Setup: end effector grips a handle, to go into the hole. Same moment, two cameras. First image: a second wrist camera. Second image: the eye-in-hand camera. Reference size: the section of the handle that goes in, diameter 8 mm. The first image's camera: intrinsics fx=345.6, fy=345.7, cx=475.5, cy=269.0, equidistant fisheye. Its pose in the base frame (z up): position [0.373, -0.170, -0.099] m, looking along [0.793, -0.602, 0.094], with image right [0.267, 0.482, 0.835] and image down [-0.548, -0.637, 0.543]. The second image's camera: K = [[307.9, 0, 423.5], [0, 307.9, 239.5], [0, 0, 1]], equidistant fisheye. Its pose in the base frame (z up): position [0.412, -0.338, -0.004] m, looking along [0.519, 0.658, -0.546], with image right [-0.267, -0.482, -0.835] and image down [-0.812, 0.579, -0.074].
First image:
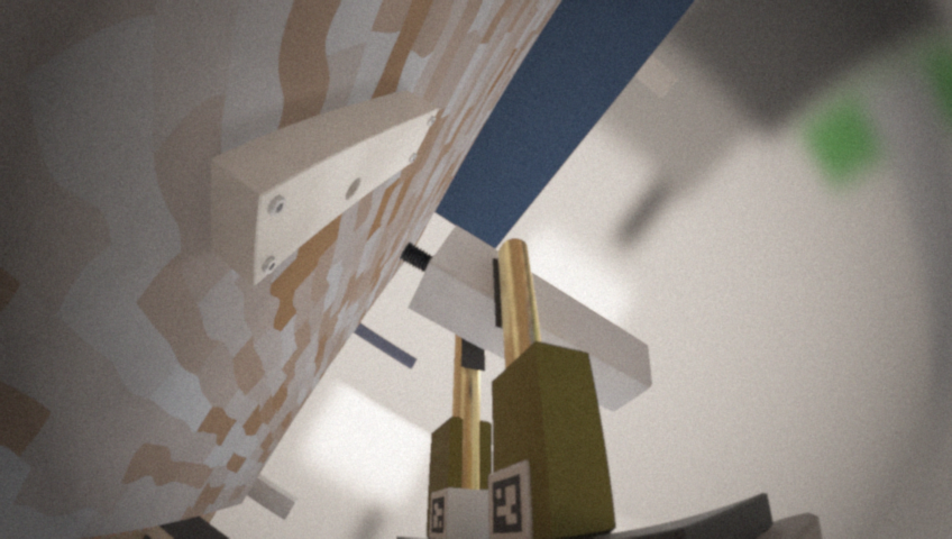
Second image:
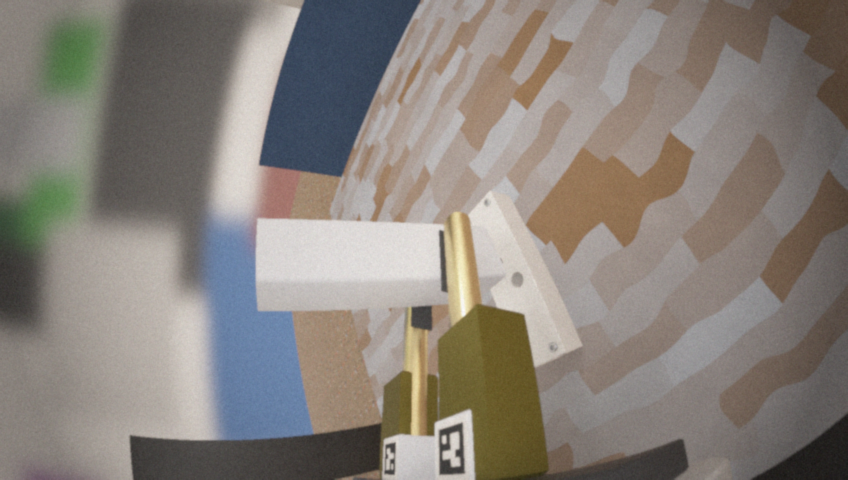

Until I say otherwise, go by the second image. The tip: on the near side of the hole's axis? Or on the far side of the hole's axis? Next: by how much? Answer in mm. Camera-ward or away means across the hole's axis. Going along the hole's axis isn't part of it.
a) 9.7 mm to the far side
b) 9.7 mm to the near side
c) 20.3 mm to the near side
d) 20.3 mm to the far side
b
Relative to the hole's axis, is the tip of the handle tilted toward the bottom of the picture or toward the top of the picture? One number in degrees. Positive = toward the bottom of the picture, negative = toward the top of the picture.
-2.4
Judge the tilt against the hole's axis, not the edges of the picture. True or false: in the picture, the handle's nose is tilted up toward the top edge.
True
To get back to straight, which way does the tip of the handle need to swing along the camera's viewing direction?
Away from the camera
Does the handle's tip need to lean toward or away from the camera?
It needs to lean away from the camera.
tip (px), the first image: (404, 250)
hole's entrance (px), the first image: (353, 188)
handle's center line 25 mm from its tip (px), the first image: (463, 284)
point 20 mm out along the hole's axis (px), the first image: (399, 218)
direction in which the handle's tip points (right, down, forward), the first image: [-0.87, -0.50, -0.05]
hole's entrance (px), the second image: (516, 279)
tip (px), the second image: (497, 264)
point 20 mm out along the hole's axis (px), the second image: (492, 280)
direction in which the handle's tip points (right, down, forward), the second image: [0.87, 0.03, 0.50]
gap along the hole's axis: 26.6 mm
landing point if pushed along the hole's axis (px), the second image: (530, 265)
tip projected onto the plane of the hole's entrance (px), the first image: (347, 212)
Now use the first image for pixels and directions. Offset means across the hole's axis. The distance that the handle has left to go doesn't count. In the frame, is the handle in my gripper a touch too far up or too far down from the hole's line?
down
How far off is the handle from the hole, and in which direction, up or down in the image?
8.5 mm down
